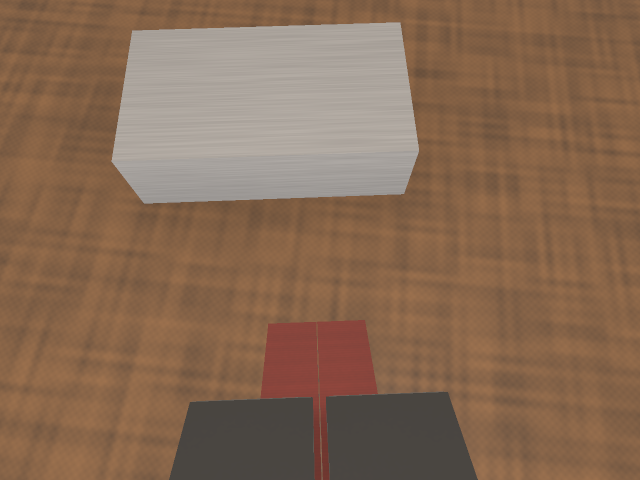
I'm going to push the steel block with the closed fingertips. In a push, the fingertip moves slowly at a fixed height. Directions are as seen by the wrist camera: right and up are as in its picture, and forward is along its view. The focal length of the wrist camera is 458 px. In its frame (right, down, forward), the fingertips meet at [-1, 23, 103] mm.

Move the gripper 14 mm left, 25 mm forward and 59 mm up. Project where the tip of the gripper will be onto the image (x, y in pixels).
[268, 111]

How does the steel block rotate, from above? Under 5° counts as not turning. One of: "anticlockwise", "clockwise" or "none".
none
